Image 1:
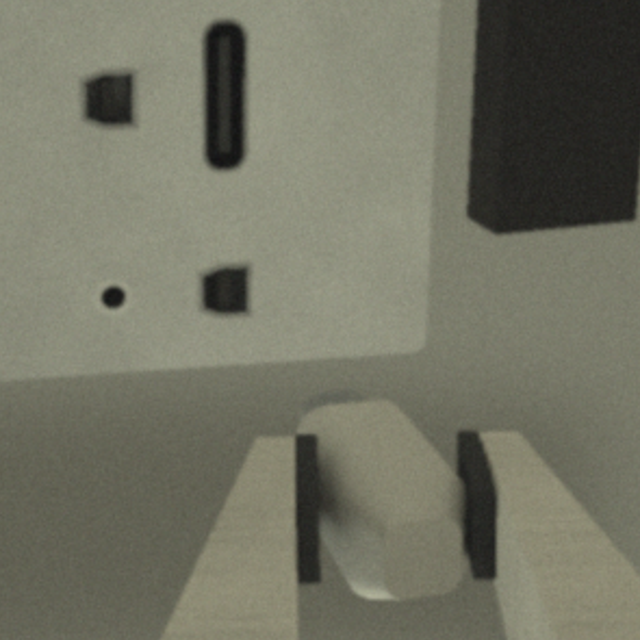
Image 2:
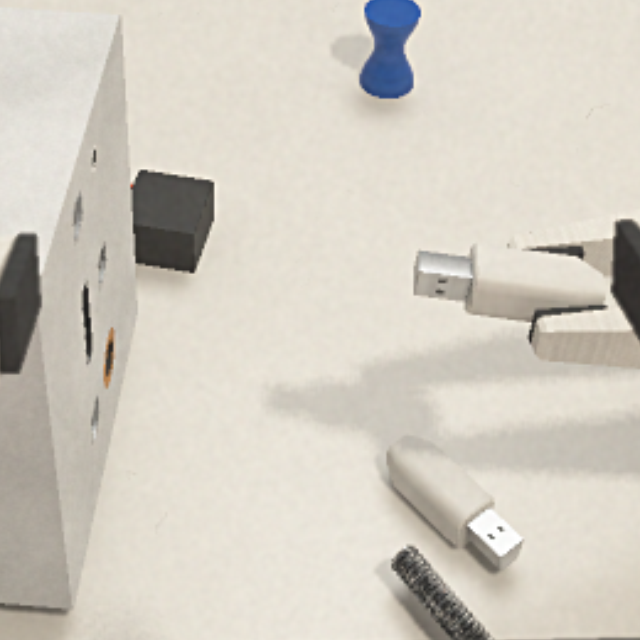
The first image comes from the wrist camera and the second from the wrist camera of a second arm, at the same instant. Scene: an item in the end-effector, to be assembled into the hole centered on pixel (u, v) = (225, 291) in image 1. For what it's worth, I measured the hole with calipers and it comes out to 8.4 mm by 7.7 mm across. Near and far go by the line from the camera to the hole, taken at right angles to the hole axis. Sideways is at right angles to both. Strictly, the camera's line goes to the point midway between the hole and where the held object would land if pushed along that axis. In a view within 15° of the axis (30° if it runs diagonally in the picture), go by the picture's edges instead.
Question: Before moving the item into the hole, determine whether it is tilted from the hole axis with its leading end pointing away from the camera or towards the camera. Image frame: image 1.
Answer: away

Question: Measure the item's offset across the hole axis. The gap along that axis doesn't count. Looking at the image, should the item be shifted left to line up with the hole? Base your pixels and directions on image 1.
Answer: Yes

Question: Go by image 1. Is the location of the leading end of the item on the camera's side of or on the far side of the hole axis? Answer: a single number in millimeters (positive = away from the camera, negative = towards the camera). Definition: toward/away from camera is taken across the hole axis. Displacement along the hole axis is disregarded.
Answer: -7.6
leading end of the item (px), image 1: (328, 422)
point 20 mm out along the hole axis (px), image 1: (245, 331)
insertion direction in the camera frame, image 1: [-0.23, -0.28, 0.93]
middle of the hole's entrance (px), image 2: (77, 215)
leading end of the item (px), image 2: (415, 270)
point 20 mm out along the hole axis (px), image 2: (166, 221)
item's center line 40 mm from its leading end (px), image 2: (593, 294)
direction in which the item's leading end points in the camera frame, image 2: [-0.99, -0.13, 0.00]
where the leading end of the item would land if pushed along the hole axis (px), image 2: (79, 246)
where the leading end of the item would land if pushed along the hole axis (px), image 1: (229, 242)

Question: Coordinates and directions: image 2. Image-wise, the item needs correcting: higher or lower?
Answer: Higher

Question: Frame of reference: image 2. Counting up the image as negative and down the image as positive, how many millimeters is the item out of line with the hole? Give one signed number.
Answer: +6.8 mm

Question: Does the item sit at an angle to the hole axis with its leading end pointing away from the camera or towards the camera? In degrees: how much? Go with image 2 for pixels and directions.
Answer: towards, 4°
